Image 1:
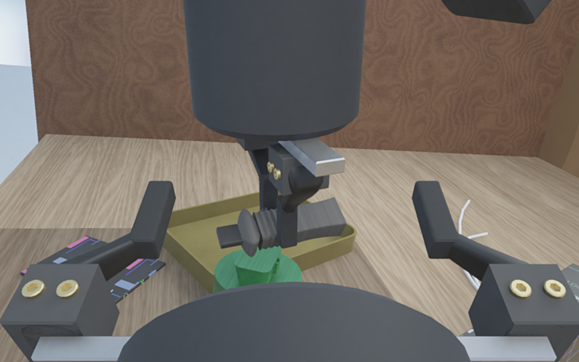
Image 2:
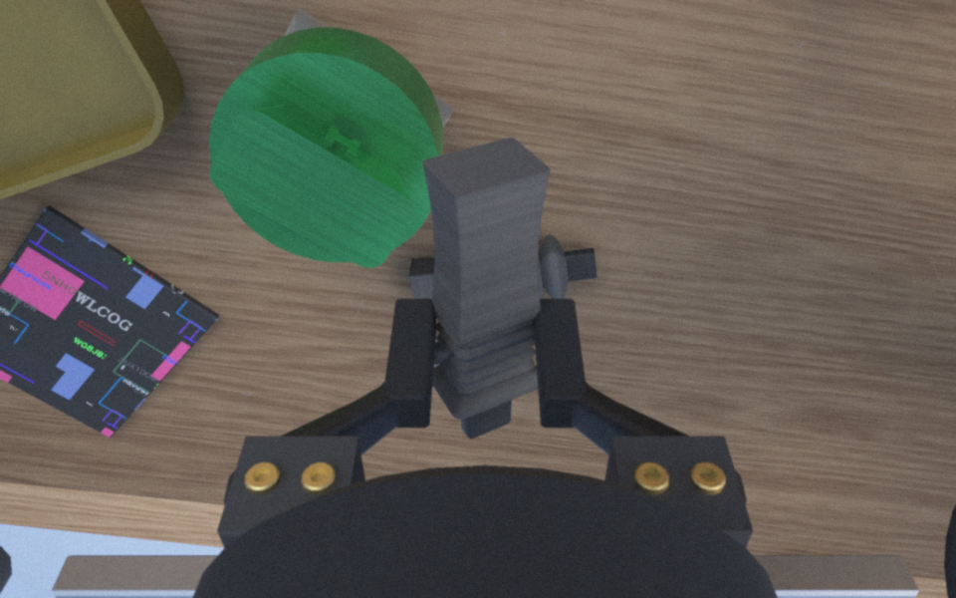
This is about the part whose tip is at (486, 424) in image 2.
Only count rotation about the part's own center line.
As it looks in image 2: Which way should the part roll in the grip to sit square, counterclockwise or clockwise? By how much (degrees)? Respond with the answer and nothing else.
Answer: clockwise, 28°
